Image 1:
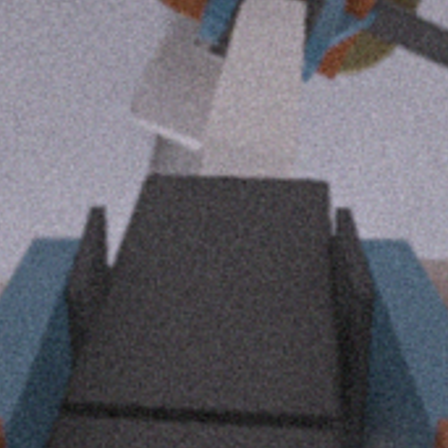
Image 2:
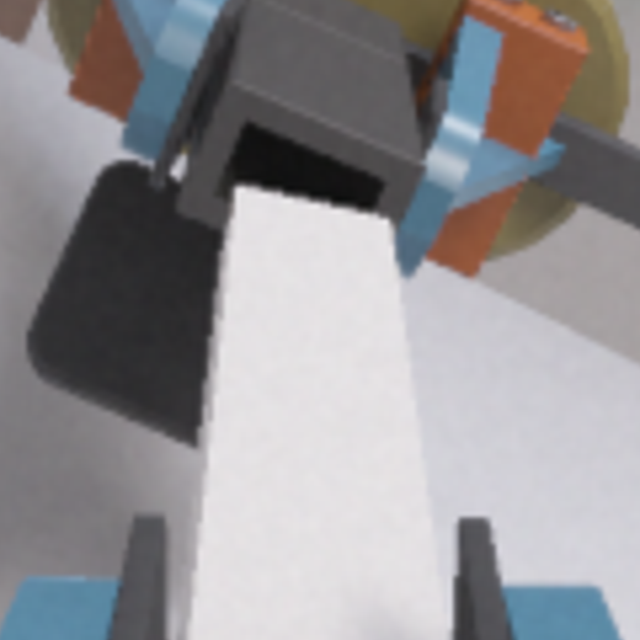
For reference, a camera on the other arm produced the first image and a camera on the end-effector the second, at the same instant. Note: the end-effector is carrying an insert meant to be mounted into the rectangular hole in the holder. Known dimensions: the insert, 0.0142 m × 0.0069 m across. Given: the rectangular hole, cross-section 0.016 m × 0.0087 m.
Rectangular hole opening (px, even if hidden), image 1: (235, 231)
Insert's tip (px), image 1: (244, 171)
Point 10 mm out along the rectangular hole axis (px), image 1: (240, 197)
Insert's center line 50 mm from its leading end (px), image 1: (262, 69)
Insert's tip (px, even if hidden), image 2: (305, 236)
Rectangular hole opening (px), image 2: (300, 188)
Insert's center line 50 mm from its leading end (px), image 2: (306, 459)
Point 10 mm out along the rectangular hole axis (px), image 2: (299, 216)
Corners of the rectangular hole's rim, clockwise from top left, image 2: (245, 119), (388, 181), (353, 255), (212, 195)
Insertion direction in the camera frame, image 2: [0.01, -0.44, 0.90]
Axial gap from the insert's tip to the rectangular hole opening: 25 mm
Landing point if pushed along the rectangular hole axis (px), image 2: (307, 165)
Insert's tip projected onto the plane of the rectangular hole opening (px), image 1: (233, 249)

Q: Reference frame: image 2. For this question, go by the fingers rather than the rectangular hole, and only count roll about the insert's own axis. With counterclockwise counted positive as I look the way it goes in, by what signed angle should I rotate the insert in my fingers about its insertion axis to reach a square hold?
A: 12°

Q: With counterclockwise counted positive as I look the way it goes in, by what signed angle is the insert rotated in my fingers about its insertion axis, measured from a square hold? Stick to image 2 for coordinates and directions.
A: -12°

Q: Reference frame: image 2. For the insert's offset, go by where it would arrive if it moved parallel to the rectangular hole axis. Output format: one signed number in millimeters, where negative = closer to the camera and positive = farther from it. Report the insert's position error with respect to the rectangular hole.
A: -2

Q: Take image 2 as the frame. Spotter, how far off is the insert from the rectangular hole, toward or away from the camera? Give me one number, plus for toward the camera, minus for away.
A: +2 mm

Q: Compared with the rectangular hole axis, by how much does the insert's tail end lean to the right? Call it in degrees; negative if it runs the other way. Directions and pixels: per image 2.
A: 1

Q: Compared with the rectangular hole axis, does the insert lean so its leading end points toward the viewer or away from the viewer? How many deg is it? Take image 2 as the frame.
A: 0°

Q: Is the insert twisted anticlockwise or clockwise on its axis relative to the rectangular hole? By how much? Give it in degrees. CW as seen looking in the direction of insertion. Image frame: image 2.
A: Anticlockwise, 11°

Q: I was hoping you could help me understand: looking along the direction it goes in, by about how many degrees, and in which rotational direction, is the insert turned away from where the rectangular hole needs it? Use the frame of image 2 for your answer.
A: 11° counterclockwise
